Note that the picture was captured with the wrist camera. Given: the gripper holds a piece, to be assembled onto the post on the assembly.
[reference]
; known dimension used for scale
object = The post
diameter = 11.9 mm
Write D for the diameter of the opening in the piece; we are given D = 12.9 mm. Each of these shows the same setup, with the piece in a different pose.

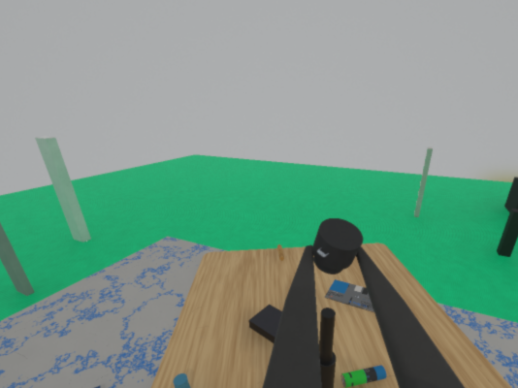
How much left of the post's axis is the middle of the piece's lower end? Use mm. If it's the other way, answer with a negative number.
1.9
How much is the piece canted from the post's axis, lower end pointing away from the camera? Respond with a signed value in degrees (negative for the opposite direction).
16
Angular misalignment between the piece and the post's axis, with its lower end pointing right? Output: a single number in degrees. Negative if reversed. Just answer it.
-13
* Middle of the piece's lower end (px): (328, 261)
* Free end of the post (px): (328, 312)
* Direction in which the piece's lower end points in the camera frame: [-0.19, 0.73, 0.66]

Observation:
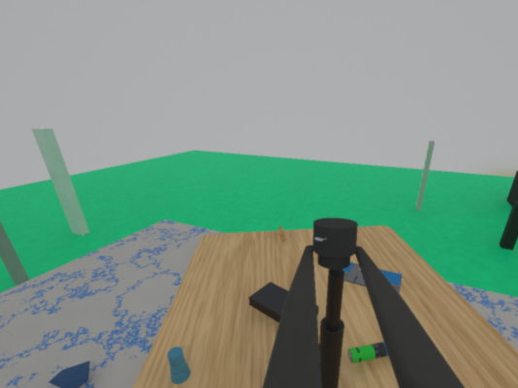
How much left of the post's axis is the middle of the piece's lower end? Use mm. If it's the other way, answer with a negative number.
2.5
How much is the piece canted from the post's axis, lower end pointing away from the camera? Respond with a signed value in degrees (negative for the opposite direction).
-10
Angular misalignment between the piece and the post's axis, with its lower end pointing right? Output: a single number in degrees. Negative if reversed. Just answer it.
2
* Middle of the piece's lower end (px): (333, 263)
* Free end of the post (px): (336, 272)
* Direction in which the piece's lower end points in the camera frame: [0.00, 0.97, 0.25]

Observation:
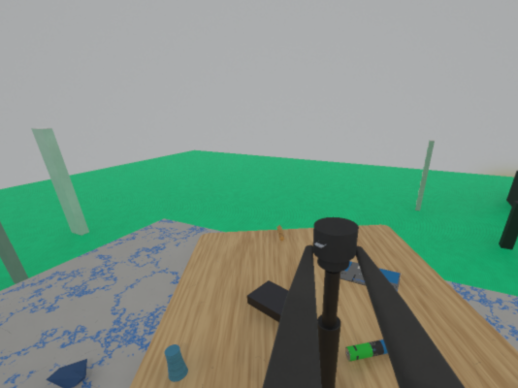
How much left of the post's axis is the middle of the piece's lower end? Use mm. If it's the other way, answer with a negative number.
0.0
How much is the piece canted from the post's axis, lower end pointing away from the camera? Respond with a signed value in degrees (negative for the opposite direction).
0
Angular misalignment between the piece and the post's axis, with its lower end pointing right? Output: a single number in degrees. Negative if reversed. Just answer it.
0
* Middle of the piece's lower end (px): (333, 263)
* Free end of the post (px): (332, 269)
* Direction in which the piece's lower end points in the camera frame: [0.00, 0.91, 0.42]

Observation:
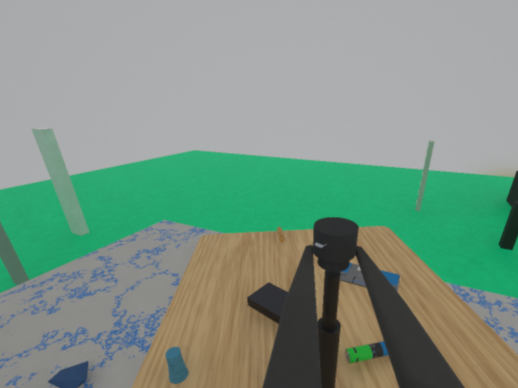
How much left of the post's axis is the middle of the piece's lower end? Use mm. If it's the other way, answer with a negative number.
0.0
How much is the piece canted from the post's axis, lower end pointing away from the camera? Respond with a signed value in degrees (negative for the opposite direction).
0
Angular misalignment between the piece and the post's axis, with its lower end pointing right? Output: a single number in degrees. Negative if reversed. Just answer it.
0
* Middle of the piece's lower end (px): (333, 263)
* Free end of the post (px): (332, 272)
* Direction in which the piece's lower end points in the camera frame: [0.00, 0.91, 0.42]

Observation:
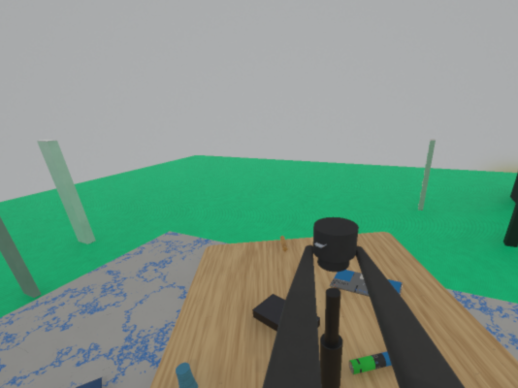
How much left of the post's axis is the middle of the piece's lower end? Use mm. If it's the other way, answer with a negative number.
0.8
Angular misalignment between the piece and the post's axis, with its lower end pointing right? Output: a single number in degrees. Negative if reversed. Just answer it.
-2
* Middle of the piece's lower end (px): (333, 263)
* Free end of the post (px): (333, 292)
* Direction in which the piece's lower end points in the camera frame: [0.00, 0.91, 0.42]

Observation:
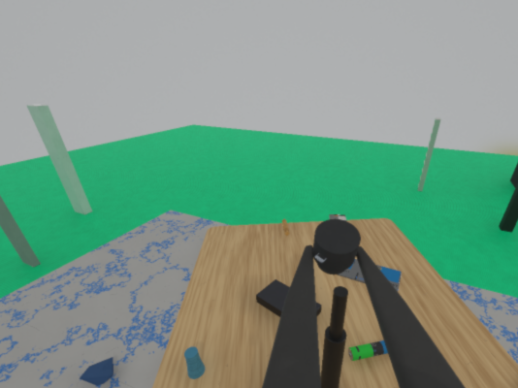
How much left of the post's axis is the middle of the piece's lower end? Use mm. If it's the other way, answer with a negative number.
9.1
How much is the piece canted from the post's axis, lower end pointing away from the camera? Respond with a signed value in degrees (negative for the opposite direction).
17
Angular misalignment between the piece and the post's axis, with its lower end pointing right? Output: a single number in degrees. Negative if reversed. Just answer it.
-4
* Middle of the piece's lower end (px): (332, 261)
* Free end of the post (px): (340, 291)
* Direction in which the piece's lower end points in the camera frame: [-0.02, 0.68, 0.73]

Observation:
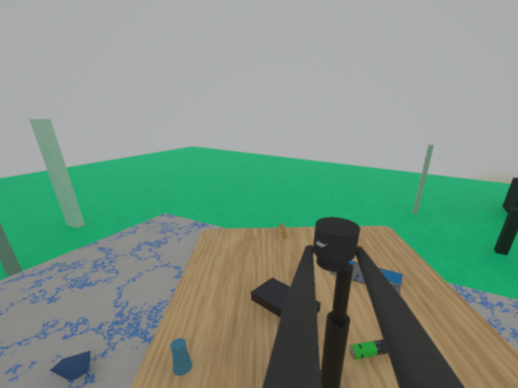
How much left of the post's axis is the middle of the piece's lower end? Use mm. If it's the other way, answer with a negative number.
9.9
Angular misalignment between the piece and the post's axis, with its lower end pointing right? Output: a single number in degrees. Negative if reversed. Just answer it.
-2
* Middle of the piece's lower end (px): (332, 263)
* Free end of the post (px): (345, 266)
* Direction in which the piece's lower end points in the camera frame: [-0.07, 0.90, 0.42]

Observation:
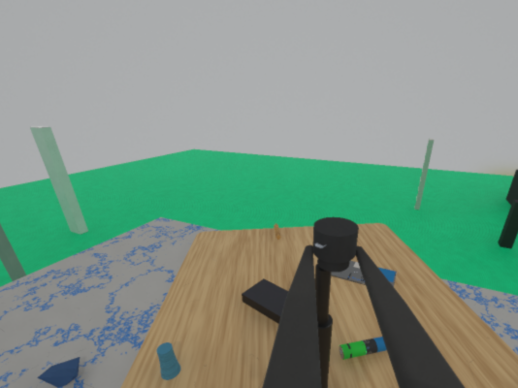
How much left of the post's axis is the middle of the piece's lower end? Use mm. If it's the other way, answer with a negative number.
-6.8
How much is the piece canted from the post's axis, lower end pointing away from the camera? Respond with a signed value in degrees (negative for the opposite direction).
1
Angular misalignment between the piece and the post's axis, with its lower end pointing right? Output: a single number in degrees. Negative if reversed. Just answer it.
0
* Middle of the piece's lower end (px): (333, 263)
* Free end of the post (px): (323, 266)
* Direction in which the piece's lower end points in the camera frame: [0.00, 0.90, 0.43]
